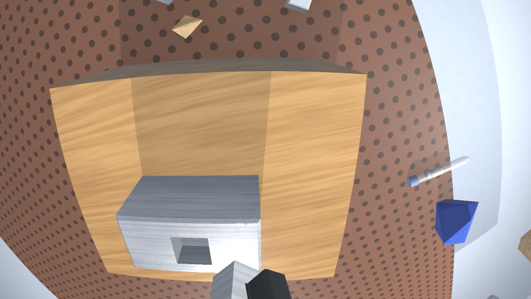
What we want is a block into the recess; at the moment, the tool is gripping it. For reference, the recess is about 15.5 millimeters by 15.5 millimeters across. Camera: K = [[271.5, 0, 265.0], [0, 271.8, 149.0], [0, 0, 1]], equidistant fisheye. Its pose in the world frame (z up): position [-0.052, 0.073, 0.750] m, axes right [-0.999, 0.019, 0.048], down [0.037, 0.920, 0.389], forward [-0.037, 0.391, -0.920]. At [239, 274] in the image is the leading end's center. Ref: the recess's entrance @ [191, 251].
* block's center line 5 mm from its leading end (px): [239, 285]
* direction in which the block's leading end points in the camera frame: [-0.01, -0.51, 0.86]
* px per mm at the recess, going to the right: 2.4
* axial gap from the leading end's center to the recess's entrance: 11.6 mm
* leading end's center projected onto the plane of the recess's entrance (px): [240, 252]
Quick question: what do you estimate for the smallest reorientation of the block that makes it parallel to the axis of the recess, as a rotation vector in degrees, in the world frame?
[8, -2, 0]
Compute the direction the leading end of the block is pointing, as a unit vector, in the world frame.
[-0.04, -0.13, -0.99]
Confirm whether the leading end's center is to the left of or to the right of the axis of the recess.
right
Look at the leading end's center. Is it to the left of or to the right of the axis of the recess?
right
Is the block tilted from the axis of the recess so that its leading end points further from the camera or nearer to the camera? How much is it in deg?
nearer, 8 degrees
